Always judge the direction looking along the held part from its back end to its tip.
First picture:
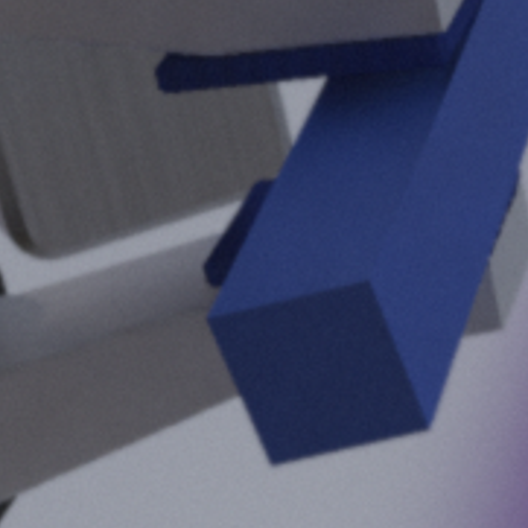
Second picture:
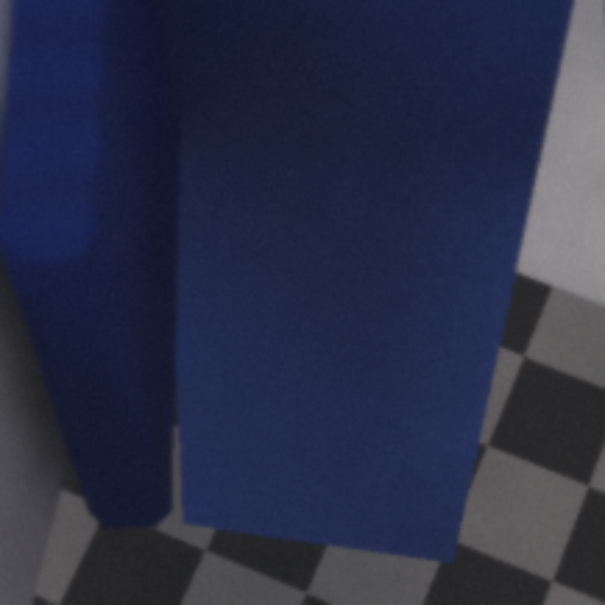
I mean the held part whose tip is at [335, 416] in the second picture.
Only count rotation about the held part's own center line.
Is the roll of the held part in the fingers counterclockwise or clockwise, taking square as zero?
clockwise
